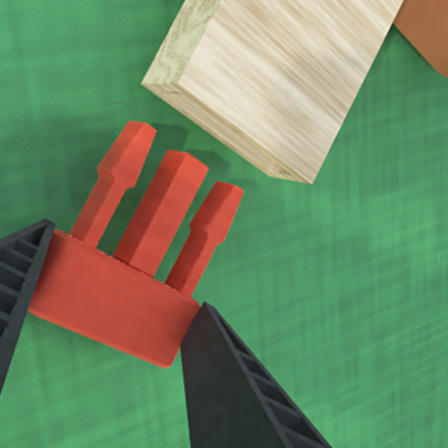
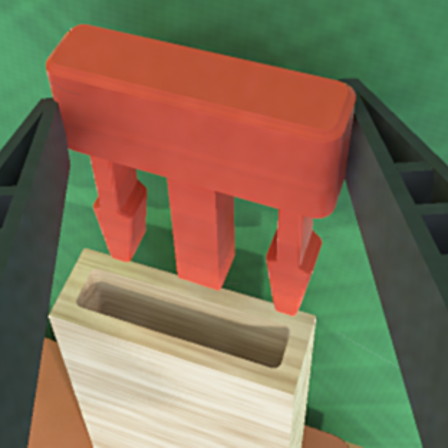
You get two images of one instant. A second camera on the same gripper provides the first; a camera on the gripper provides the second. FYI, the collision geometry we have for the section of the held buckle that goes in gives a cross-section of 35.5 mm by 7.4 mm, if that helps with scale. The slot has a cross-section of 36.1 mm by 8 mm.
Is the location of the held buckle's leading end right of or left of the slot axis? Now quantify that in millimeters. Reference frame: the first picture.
left, 5.7 mm
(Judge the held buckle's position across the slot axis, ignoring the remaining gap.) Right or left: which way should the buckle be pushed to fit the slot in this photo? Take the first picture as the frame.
It should be pushed to the right.
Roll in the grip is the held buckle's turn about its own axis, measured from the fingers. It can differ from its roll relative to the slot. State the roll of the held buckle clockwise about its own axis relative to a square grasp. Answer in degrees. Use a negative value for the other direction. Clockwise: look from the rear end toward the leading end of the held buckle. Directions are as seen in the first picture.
24
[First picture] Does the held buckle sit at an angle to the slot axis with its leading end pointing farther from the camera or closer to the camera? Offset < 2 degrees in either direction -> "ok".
ok
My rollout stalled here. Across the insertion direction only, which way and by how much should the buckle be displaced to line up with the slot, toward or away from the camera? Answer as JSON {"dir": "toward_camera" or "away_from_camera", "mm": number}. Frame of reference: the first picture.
{"dir": "toward_camera", "mm": 3.0}
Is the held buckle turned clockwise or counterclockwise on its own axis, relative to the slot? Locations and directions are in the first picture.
clockwise
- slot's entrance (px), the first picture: (229, 135)
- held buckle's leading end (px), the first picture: (188, 157)
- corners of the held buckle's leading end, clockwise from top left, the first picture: (127, 120), (145, 122), (245, 192), (225, 187)
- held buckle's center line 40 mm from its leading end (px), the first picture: (105, 319)
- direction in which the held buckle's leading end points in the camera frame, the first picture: [0.46, -0.88, 0.08]
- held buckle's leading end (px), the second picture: (207, 267)
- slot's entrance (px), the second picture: (180, 315)
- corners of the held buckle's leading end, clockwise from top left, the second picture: (128, 223), (308, 278), (295, 317), (109, 257)
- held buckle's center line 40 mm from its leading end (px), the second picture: (195, 96)
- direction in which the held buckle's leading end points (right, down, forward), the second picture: [0.07, 0.70, 0.71]
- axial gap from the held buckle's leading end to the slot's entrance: 7.8 mm
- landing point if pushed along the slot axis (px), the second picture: (208, 292)
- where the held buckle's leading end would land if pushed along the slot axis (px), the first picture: (204, 127)
